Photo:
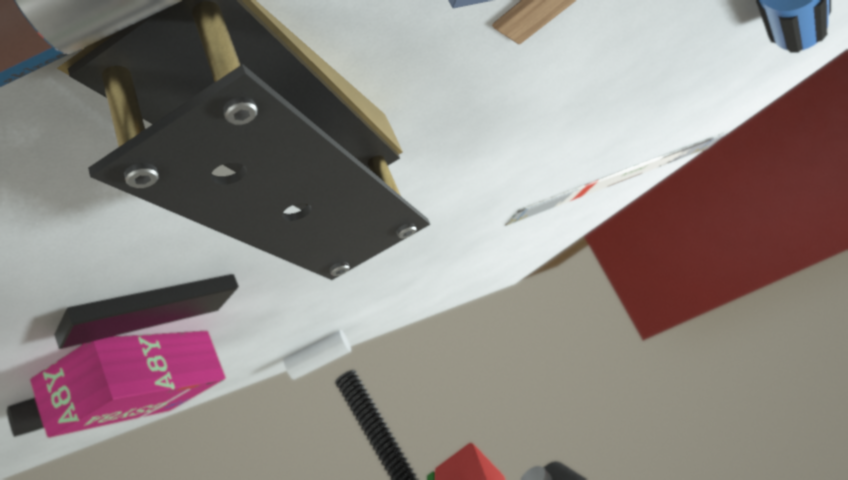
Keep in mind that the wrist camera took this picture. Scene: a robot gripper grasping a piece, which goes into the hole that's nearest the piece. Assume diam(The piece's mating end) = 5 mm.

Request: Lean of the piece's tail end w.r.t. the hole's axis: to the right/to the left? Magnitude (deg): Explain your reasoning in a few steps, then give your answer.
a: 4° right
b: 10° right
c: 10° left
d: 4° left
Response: Tip at (344, 376)
20 mm back along its center line: (397, 466)
If it were straight, that would be at (379, 475)
The difference has a component of 19.3 px to the right
At about 5.48 px/mm, that's 19.3 / 5.48 = 3.5 mm
Its tail end leans asin(3.5 / 20) = 10° that way, so its tip points to the left
Final answer: b
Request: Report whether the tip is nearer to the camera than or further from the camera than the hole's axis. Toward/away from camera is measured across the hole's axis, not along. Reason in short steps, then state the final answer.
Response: Tip at (344, 376), hole at (297, 212)
Gap along the axis ≈ 37.5 mm
Pushed straight in, it lands at (289, 220)
Its miss has a component of 5.0 px further from the camera
Scale that way ≈ 2.27 px/mm
Offset = 5.0 / 2.27 = 2.2 mm
Final answer: Further
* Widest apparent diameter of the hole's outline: 30 px
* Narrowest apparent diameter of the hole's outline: 15 px
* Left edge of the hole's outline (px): (282, 217)
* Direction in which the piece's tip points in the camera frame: [-0.53, -0.75, 0.39]
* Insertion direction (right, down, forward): [-0.37, -0.84, 0.40]
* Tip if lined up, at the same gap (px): (353, 369)
